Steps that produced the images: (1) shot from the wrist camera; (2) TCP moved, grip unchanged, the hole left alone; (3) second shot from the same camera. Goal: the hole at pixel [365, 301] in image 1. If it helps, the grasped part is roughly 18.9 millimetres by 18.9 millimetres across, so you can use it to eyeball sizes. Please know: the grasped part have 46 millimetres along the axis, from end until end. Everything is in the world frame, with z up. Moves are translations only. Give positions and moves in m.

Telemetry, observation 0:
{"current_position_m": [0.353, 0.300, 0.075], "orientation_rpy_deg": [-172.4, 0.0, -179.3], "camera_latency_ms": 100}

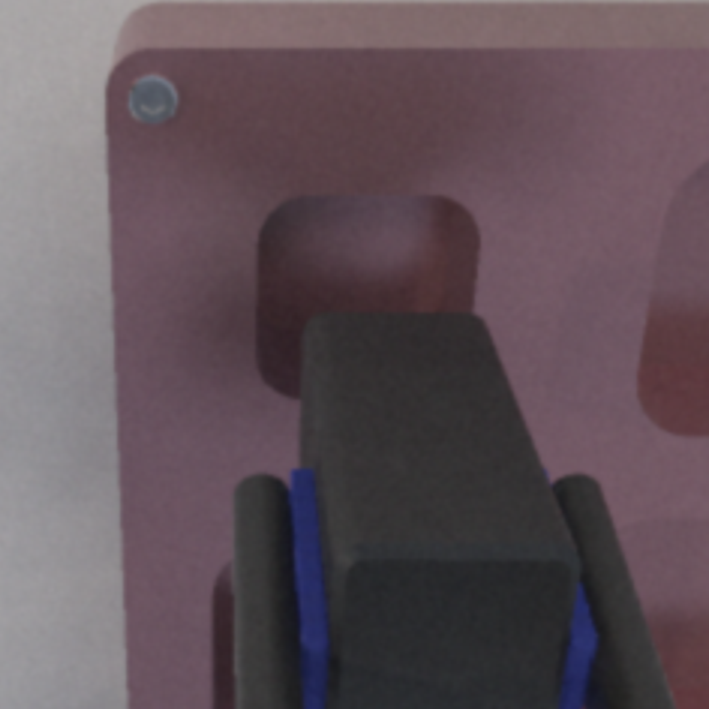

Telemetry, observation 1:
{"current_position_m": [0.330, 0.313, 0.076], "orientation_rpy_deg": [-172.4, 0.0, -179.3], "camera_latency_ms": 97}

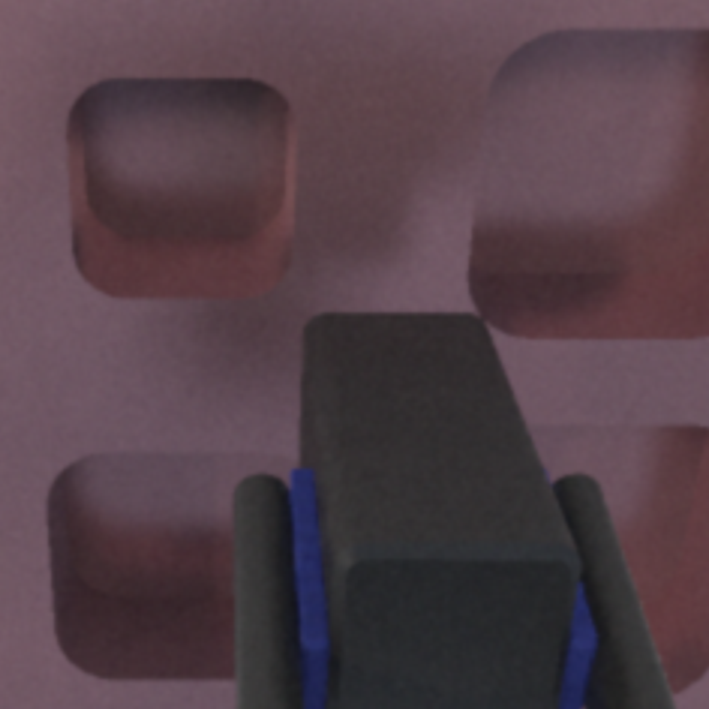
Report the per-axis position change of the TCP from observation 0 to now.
[-0.023, 0.013, 0.001]
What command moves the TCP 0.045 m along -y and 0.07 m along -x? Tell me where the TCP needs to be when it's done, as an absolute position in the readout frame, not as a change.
[0.260, 0.268, 0.076]
